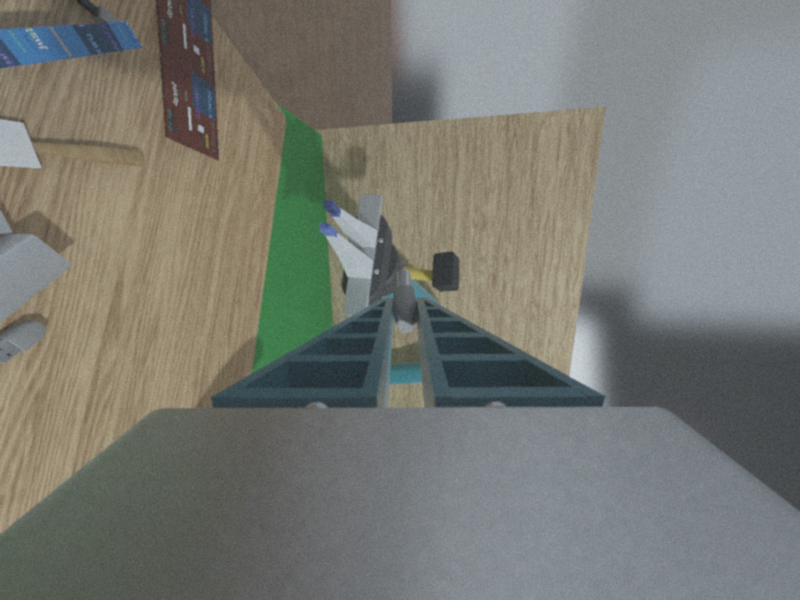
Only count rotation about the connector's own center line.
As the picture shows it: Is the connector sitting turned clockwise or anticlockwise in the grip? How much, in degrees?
anticlockwise, 6°
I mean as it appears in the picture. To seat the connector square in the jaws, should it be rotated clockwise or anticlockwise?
clockwise
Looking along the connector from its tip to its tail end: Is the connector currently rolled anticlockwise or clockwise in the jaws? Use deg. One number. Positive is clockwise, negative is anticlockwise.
+6
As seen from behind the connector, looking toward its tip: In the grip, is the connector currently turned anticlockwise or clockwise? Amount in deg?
anticlockwise, 6°
